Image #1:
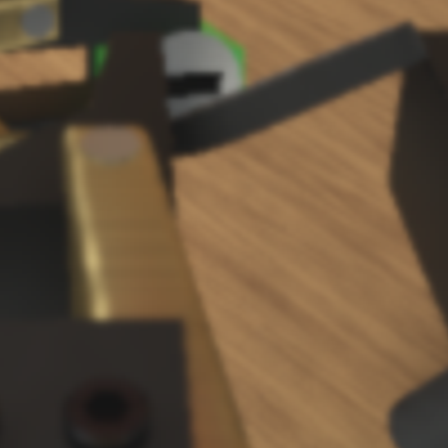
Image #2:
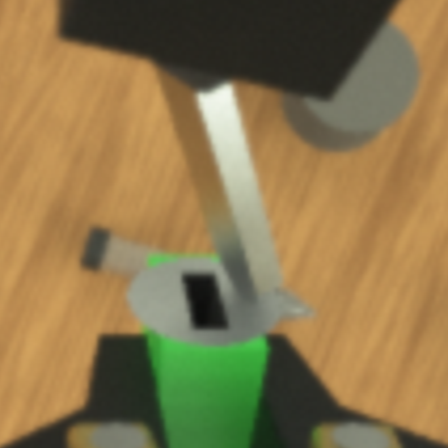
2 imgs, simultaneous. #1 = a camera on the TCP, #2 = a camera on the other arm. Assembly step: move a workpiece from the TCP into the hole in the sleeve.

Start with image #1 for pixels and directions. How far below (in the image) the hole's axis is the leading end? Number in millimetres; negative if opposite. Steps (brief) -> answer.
Leading end at [190, 120], hole at [188, 84]
Gap along the axis ≈ 0.8 mm
Pushed straight in, it lands at [189, 118]
Its miss has a component of 34.1 px toward the bottom of the picture
Scale that way ≈ 7.04 px/mm
Offset = 34.1 / 7.04 = 4.8 mm
Final answer: 4.8
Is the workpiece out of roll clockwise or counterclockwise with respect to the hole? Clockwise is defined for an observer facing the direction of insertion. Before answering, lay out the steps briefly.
Across its leading end, its midline runs from [186, 111] to [194, 130]
Matched to the hole, that would run from [190, 110] to [191, 130]
So it's rolled about 19° counterclockwise
Final answer: counterclockwise
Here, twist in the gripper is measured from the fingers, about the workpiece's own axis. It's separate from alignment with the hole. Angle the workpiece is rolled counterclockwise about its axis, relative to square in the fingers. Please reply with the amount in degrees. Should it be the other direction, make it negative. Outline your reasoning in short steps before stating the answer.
Across its leading end, its midline runs from [186, 111] to [194, 130]
Square in the fingers, that would run from [190, 110] to [191, 130]
So it's rolled about 23° counterclockwise
Final answer: 23
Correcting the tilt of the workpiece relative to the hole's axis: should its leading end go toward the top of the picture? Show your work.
Leading end at [190, 120]
30 mm back along its center line: [259, 99]
If it were straight, that would be at [266, 201]
The difference has a component of 95.5 px toward the top of the picture
At about 8.8 px/mm, that's 95.5 / 8.8 = 10.9 mm
Its rear end leans asin(10.9 / 30) = 21° that way, so its leading end points toward the bottom of the picture
Final answer: yes
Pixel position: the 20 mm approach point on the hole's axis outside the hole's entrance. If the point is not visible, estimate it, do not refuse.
[235, 128]
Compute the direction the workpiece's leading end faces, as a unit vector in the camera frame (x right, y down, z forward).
[-0.19, 0.15, 0.97]
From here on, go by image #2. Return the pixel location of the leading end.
[254, 291]
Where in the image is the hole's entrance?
[204, 299]
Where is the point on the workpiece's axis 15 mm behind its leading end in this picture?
[215, 162]
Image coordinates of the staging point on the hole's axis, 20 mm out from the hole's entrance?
[229, 105]
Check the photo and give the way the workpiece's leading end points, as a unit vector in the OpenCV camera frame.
[0.36, 0.72, 0.59]
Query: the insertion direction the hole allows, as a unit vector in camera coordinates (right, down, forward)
[0.00, 0.78, 0.62]
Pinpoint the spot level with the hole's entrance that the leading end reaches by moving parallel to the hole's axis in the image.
[253, 298]
